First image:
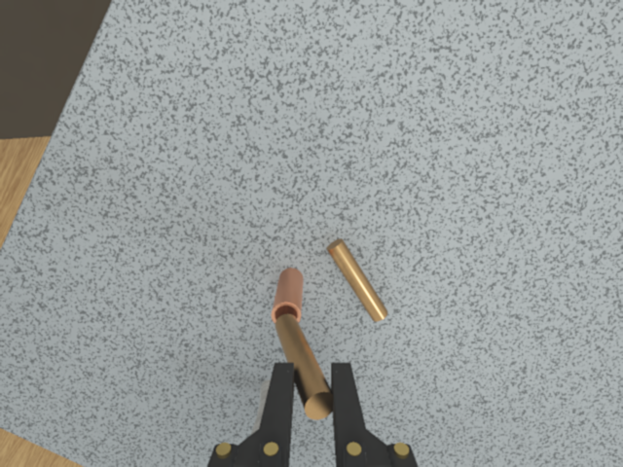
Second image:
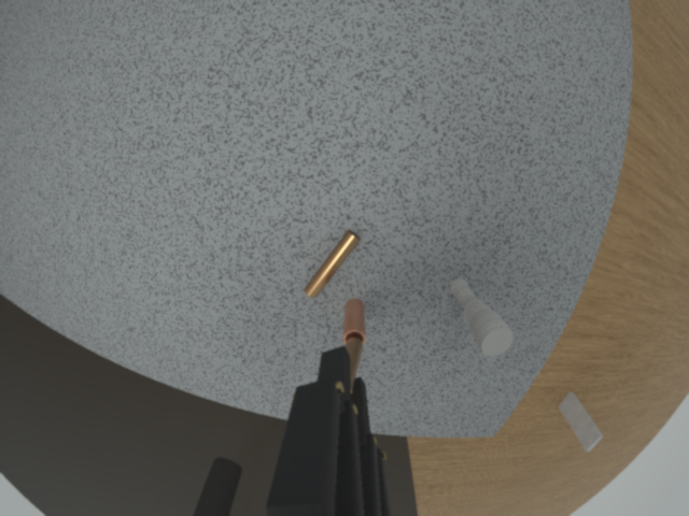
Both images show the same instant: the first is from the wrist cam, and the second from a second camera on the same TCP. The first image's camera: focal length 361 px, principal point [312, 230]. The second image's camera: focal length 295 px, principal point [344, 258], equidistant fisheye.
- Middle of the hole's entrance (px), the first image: [286, 315]
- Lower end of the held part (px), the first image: [286, 324]
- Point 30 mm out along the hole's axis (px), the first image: [281, 347]
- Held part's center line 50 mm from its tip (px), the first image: [311, 383]
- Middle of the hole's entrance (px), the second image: [354, 339]
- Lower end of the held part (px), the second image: [354, 346]
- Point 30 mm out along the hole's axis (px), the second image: [354, 366]
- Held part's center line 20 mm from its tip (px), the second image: [350, 357]
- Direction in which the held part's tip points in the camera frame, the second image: [0.15, -0.09, 0.98]
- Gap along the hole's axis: 8.6 mm
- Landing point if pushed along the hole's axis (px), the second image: [354, 339]
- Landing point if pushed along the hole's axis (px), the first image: [287, 316]
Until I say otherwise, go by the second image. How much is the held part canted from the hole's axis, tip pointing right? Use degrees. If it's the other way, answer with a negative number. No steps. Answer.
7
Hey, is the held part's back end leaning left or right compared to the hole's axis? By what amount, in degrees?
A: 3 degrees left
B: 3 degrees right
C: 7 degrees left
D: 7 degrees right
C
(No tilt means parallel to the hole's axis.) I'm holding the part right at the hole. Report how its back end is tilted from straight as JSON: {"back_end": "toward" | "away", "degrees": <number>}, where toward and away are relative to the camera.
{"back_end": "toward", "degrees": 15}
